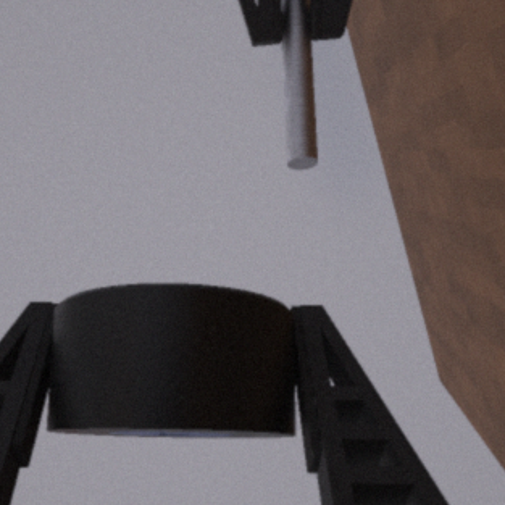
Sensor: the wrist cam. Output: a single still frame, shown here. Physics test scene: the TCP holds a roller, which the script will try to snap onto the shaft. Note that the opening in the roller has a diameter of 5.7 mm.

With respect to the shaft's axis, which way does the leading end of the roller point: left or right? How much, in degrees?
1° right
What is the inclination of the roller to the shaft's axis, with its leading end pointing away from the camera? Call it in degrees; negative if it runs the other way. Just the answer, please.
2
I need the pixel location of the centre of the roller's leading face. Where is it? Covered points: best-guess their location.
(174, 313)
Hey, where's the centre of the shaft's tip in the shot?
(302, 163)
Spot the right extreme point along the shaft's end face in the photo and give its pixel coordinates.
(318, 162)
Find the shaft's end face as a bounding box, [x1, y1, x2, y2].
[286, 156, 318, 169]
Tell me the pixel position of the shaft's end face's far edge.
(301, 169)
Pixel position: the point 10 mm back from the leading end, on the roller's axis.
(173, 374)
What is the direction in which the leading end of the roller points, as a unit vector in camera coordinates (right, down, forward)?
[0.02, -0.97, 0.23]
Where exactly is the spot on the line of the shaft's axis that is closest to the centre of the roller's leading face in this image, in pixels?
(309, 311)
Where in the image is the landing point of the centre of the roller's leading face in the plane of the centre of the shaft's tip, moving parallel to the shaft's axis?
(173, 165)
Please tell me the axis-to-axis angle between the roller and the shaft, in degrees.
3
